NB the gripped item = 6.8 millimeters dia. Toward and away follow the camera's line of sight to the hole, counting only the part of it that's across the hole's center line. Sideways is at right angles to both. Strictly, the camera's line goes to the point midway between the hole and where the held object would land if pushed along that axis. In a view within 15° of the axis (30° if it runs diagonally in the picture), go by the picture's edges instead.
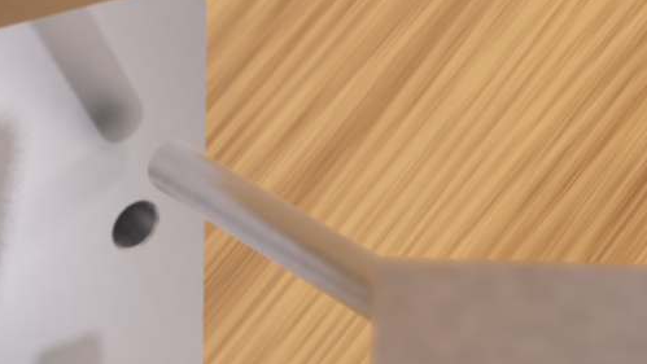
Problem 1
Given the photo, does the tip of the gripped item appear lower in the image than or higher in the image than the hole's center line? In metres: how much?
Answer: higher, 0.0091 m

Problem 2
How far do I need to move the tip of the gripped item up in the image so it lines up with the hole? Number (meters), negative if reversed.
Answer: -0.0091

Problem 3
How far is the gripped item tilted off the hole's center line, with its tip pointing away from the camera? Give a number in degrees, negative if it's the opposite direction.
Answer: 2.3

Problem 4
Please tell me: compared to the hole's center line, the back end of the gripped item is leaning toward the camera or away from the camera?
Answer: toward

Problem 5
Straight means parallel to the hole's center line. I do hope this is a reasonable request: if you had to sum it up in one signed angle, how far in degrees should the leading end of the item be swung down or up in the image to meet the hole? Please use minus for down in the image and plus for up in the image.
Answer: +1.8°

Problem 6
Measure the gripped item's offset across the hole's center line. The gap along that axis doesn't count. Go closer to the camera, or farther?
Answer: Farther.

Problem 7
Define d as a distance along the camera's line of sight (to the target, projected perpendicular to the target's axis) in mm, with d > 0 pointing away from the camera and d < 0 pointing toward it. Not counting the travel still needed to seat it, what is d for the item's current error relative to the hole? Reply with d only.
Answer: -9.2
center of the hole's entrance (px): (135, 226)
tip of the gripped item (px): (169, 164)
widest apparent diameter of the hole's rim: 52 px
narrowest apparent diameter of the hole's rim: 36 px
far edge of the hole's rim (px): (150, 235)
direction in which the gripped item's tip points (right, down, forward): [-0.71, -0.38, 0.59]
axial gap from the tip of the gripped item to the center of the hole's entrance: 0.0072 m
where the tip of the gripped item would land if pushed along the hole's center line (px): (136, 142)
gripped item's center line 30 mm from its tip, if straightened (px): (330, 272)
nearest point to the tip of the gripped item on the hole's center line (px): (168, 249)
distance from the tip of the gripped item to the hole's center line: 0.0129 m
